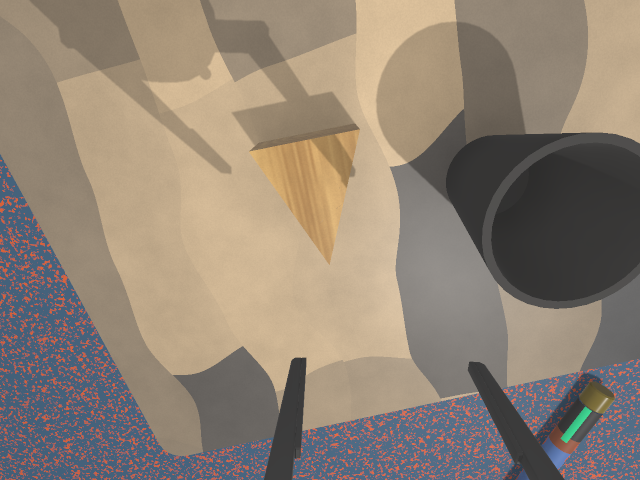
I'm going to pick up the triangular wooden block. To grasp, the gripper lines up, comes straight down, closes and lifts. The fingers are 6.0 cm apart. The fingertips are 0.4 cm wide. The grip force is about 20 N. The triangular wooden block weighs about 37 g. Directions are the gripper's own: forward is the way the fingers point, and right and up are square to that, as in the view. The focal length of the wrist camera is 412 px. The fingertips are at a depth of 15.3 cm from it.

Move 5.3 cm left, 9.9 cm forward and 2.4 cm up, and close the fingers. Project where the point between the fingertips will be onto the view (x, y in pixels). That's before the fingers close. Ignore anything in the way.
(273, 217)

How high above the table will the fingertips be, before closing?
1.0 cm

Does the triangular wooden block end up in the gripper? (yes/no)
no

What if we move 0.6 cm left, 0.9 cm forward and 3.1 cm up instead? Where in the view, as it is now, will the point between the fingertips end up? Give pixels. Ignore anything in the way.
(374, 276)

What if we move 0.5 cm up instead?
(388, 351)

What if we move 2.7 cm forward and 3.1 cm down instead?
(373, 381)

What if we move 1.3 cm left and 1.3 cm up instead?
(353, 331)

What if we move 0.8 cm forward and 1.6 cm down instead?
(381, 384)

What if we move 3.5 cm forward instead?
(376, 314)

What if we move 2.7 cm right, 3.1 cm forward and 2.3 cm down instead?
(433, 364)
